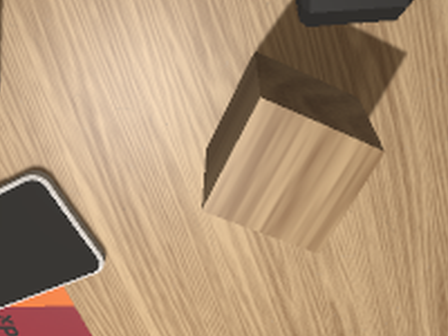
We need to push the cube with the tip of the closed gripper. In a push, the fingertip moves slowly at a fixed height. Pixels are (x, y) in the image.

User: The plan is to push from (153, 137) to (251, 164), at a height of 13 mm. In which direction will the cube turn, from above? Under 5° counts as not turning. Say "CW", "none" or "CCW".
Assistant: CCW

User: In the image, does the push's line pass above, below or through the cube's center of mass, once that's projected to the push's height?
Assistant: Below it

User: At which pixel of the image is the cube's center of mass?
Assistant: (286, 150)

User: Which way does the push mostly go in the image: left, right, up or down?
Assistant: right
